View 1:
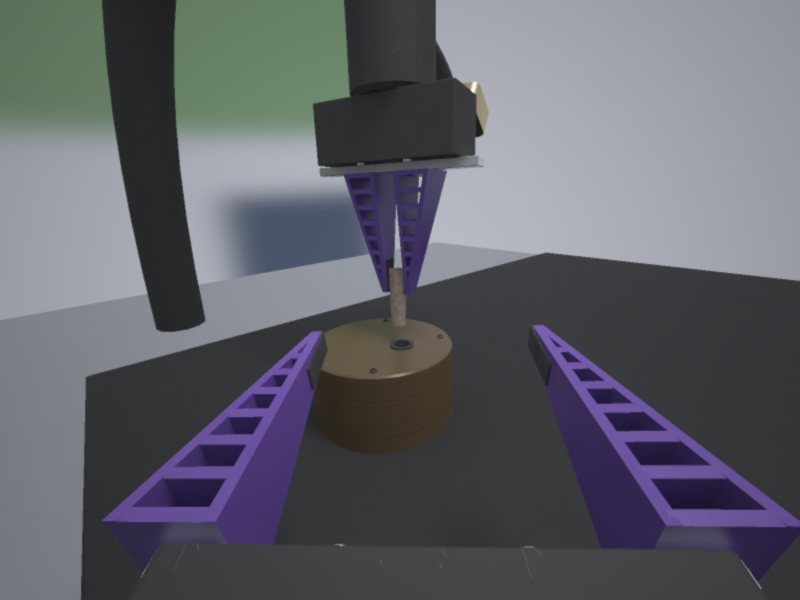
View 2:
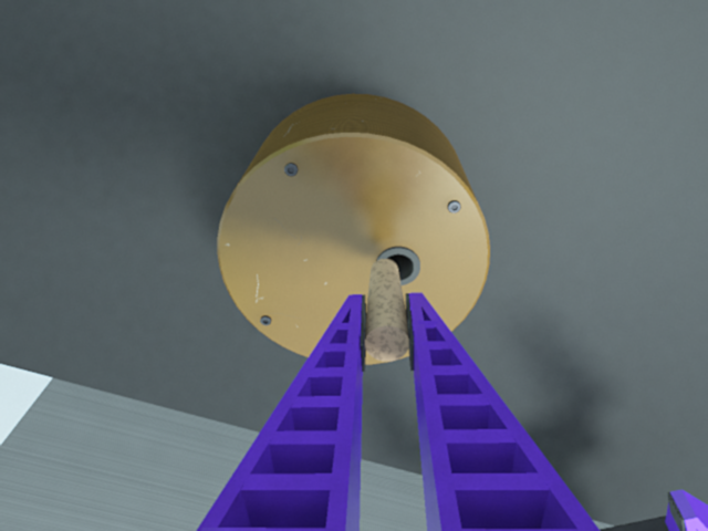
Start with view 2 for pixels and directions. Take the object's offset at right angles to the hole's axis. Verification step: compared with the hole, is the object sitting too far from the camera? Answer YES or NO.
NO
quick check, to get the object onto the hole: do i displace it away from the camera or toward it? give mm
away from the camera, 7 mm
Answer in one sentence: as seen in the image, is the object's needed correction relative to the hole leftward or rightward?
Its needed correction is rightward.
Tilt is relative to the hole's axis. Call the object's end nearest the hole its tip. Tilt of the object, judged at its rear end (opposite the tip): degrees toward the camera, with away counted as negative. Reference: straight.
4°
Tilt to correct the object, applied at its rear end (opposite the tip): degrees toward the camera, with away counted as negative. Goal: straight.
-4°
